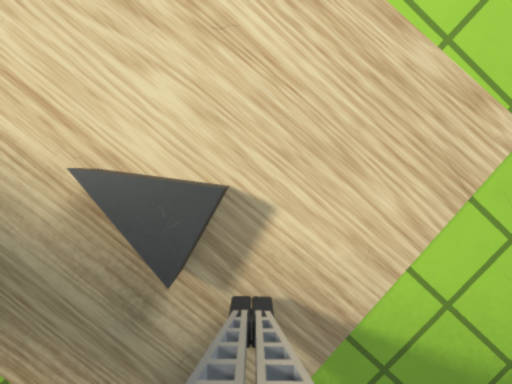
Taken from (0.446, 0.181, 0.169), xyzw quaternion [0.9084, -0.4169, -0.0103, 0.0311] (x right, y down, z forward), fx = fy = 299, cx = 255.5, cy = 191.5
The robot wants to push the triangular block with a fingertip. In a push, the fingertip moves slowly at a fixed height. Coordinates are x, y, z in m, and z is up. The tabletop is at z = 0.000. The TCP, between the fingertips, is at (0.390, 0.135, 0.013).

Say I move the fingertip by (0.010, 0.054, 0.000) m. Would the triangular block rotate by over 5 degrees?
No.
